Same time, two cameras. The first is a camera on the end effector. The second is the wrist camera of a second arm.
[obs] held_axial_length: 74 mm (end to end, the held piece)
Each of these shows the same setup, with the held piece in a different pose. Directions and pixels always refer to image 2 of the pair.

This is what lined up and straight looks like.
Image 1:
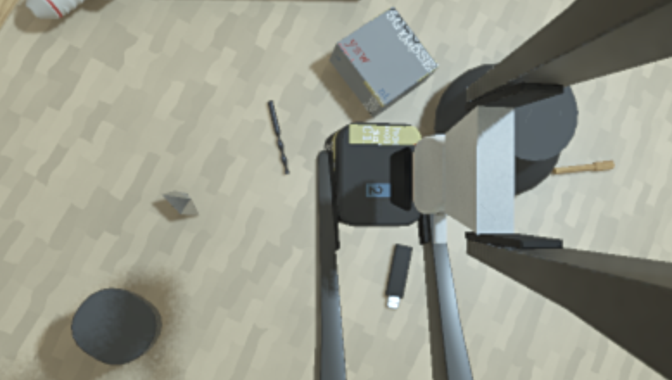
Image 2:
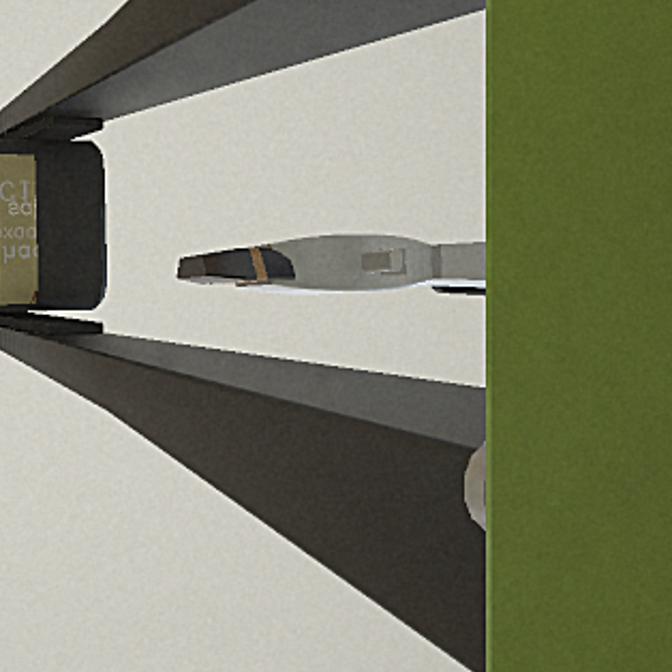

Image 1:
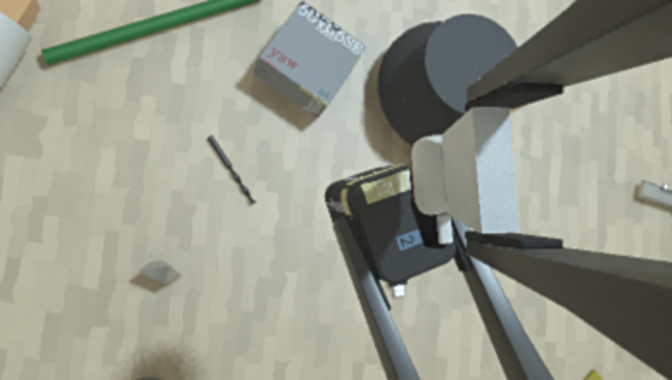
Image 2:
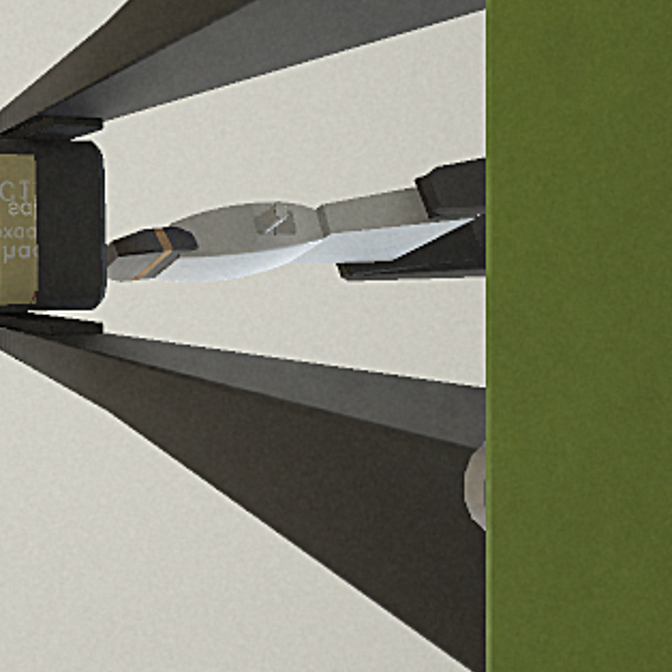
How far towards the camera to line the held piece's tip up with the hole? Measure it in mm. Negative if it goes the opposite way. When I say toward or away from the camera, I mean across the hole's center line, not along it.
16.3
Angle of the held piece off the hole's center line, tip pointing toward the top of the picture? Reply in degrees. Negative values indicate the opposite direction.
-6
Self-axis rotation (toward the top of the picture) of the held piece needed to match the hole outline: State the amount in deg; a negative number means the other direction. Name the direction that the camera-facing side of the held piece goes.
-14
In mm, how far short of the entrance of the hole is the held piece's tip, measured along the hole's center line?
9.8 mm

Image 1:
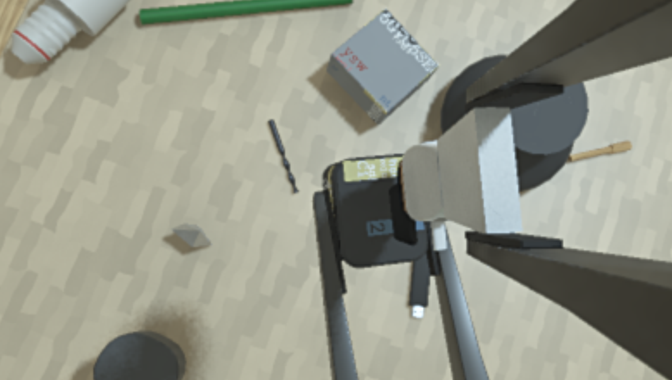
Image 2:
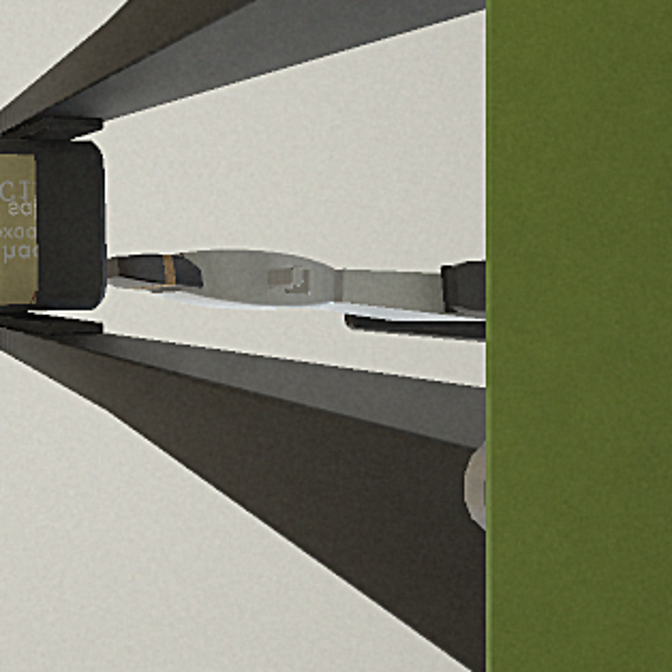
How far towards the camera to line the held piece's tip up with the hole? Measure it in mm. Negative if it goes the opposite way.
8.5
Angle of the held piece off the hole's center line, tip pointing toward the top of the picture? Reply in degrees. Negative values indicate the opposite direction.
6
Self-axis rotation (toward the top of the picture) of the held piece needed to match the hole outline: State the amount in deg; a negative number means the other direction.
-1
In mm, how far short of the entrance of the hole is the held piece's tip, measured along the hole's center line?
7.6 mm

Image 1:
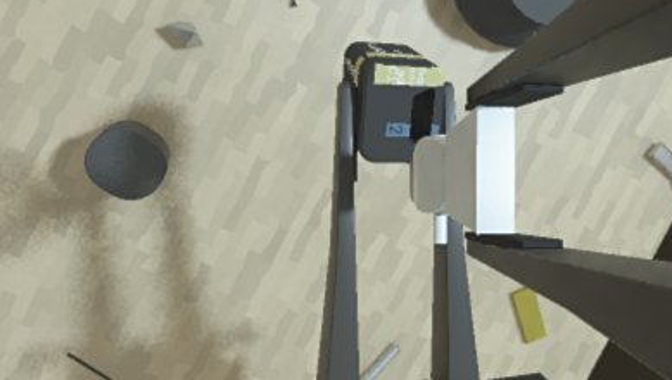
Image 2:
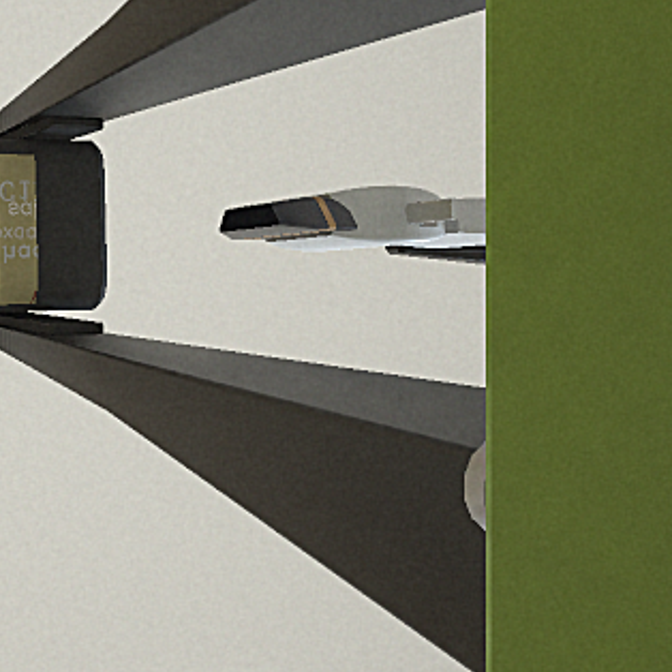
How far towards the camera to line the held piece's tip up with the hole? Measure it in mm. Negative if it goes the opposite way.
-11.9
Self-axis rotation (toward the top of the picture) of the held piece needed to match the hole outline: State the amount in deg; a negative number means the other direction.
0
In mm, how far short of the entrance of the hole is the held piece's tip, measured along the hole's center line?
26.7 mm
